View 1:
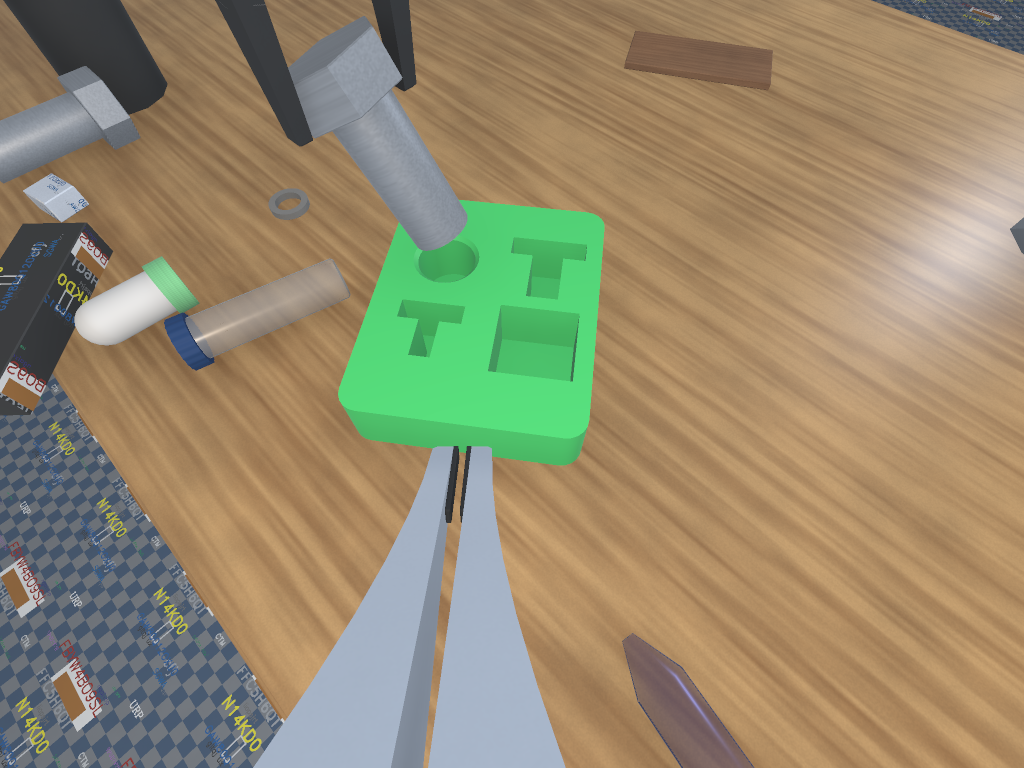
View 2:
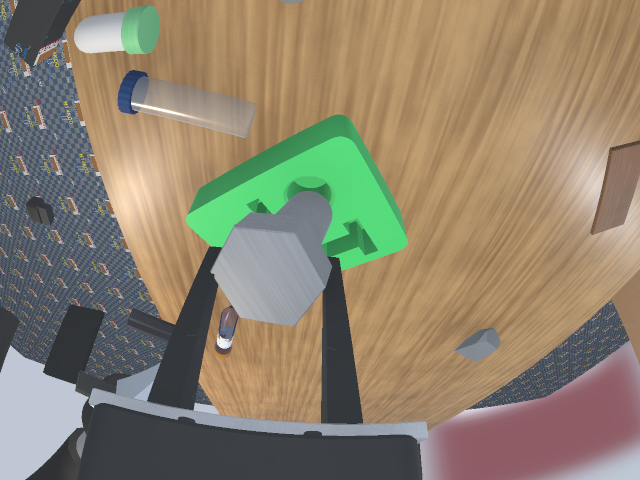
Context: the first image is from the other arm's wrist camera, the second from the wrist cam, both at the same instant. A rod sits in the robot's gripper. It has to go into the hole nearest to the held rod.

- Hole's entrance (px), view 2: [309, 196]
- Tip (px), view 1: [441, 229]
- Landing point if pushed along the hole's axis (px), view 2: [309, 195]
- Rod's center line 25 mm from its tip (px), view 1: [411, 185]
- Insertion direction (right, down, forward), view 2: [0.01, -0.72, 0.69]

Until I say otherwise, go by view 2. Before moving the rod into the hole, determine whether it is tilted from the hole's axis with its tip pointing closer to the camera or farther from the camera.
Farther
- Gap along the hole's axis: 17.5 mm
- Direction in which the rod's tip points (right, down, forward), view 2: [0.17, -0.37, 0.91]
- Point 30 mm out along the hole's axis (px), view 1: [439, 209]
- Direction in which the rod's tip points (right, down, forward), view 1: [0.42, 0.56, 0.71]
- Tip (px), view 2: [308, 213]
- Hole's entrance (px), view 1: [446, 257]
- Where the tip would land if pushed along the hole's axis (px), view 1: [445, 256]

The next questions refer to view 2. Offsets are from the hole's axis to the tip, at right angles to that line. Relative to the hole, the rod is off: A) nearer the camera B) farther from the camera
A

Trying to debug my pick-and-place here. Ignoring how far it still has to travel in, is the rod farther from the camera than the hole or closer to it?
Closer

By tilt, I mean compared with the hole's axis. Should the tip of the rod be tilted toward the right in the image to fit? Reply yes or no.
no

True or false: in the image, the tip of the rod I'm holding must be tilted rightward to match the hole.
False
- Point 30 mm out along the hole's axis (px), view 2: [307, 229]
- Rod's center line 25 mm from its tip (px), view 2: [299, 228]
